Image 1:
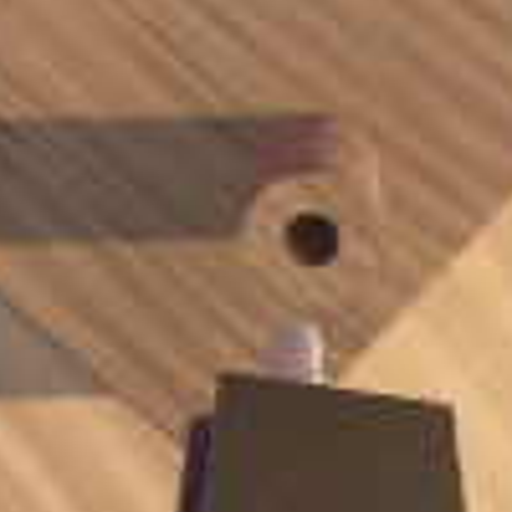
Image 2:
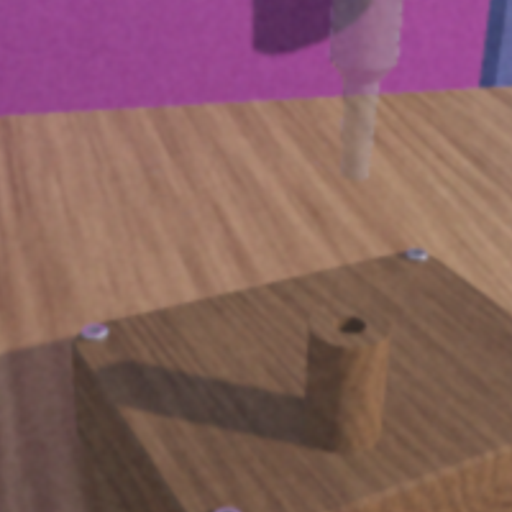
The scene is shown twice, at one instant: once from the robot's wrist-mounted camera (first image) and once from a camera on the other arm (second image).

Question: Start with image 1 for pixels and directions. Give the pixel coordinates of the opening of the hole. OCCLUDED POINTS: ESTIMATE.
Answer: (311, 240)
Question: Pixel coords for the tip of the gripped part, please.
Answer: (295, 342)
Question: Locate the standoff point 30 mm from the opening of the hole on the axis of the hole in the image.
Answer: (306, 343)
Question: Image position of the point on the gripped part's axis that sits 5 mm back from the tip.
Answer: (293, 361)
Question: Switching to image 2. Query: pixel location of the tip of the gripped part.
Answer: (354, 174)
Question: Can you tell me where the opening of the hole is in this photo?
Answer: (349, 324)
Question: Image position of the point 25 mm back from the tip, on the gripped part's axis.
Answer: (365, 23)
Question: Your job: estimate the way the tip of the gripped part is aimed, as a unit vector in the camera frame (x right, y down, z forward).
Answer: [-0.06, 0.88, 0.47]
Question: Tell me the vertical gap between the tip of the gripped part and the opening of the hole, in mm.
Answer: 28.6 mm
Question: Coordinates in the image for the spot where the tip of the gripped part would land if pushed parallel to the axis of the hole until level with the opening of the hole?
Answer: (343, 324)
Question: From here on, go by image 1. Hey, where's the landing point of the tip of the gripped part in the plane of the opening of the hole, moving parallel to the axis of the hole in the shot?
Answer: (301, 244)
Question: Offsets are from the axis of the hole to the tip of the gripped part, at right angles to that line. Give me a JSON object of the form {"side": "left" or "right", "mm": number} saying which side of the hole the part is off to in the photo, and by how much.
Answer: {"side": "left", "mm": 1.1}
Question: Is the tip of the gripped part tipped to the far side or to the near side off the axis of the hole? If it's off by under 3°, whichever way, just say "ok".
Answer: ok
